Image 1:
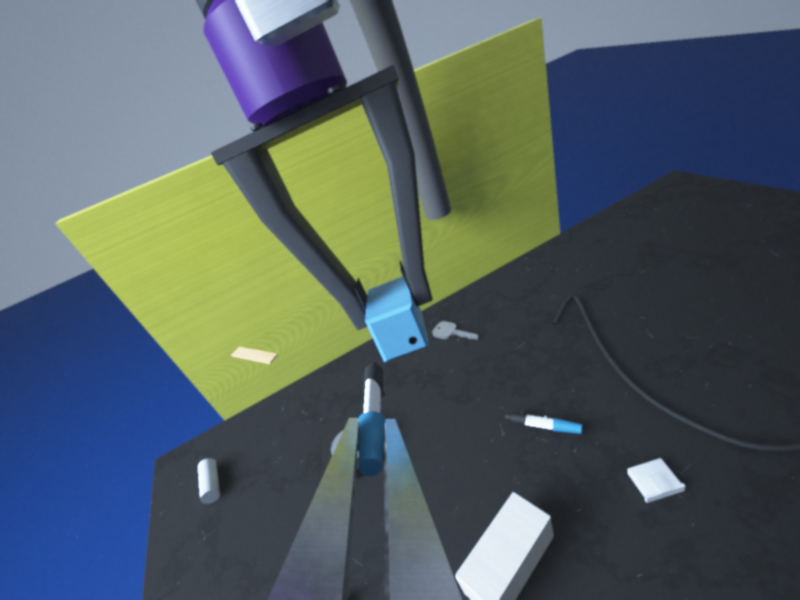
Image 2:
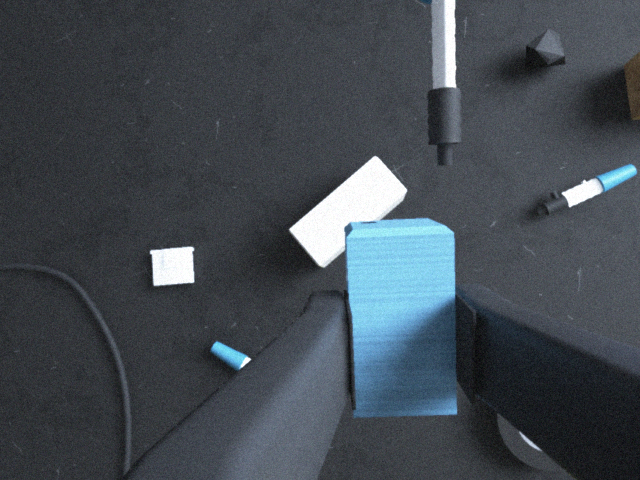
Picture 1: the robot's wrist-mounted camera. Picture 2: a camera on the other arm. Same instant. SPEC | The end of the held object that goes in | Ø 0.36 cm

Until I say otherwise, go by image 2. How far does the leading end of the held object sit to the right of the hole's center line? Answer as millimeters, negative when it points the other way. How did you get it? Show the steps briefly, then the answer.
Tip at [444, 165], hole at [368, 222]
Gap along the axis ≈ 13.1 mm
Pushed straight in, it lands at [445, 219]
Its miss has a component of 77.3 px to the right
Scale that way ≈ 4.13 px/mm
Offset = 77.3 / 4.13 = 18.7 mm
Answer: +18.7
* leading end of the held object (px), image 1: [374, 365]
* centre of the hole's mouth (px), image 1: [412, 340]
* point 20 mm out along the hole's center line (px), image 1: [416, 362]
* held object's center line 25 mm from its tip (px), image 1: [372, 399]
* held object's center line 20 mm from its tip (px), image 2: [443, 79]
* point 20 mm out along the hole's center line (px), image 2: [365, 140]
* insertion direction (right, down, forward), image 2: [0.05, 0.99, 0.12]
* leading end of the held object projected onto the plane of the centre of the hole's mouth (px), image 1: [374, 350]

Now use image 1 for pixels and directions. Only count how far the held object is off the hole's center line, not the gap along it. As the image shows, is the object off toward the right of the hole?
No

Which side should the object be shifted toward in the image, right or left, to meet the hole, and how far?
Right, 18.2 mm
